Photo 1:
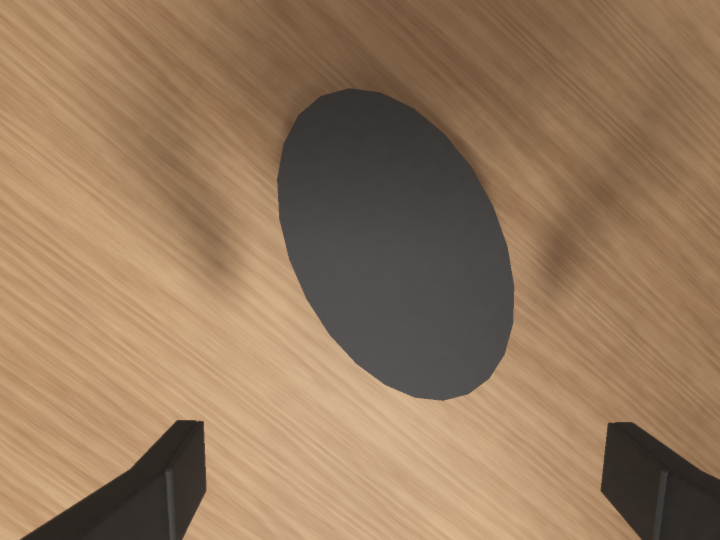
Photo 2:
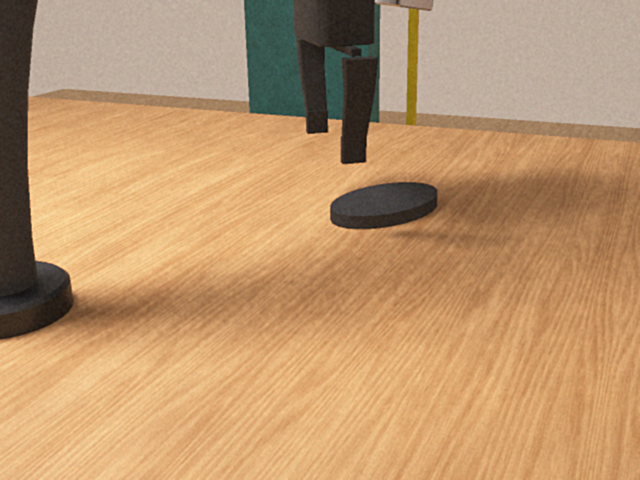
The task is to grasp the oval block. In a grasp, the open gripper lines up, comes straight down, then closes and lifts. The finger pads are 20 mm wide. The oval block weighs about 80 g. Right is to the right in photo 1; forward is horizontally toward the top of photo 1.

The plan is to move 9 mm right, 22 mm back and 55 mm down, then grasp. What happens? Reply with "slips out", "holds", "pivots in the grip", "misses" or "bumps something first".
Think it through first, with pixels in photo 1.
Open fingertips: [275, 426] and [544, 428]
Their height above the table: 9 mm
Way in: clear.
Between the pads: nothing. They close 3 mm to the side of it.
Answer: misses
